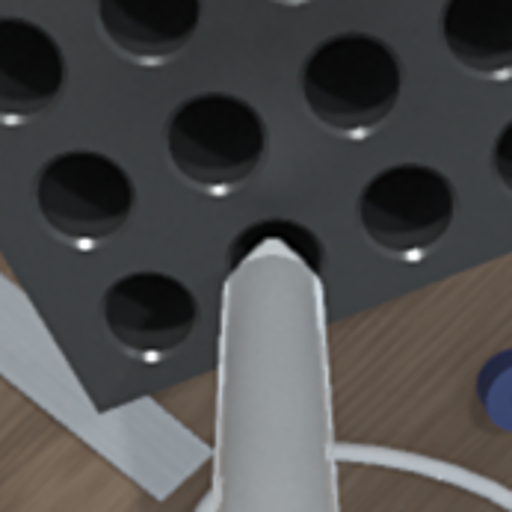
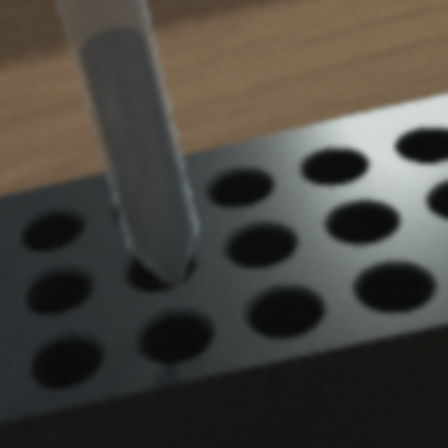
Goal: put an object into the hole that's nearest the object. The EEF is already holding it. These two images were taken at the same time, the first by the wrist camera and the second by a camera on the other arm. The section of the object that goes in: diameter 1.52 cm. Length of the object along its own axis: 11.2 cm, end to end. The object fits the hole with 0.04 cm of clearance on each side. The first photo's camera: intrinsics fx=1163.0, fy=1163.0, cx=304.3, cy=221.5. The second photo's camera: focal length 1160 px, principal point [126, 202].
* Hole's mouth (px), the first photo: [276, 265]
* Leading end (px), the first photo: [272, 248]
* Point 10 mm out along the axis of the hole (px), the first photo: [276, 292]
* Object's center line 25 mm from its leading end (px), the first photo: [273, 341]
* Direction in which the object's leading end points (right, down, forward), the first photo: [-0.03, -0.52, 0.86]
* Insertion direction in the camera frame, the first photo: [-0.02, -0.41, 0.91]
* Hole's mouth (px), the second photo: [174, 335]
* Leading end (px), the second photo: [174, 279]
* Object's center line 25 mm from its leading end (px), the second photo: [152, 195]
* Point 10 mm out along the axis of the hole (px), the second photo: [167, 300]
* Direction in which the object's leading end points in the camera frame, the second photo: [0.21, 0.72, 0.66]
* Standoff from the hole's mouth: 9.5 mm
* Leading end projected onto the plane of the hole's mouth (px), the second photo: [180, 311]
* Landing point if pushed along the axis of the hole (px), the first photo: [272, 225]

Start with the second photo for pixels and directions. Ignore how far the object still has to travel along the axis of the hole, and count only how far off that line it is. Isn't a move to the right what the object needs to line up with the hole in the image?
No

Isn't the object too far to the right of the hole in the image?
Yes

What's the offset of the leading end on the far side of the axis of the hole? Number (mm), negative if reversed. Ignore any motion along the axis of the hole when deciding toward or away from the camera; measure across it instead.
+7.3

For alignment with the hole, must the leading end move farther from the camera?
No

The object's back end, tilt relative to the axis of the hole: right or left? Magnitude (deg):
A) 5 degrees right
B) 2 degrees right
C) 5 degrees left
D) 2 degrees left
D

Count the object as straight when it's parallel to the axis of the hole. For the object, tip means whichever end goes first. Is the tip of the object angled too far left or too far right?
Too far right

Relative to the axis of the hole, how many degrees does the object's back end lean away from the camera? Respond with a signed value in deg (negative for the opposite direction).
-7

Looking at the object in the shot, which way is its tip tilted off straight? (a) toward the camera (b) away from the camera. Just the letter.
b
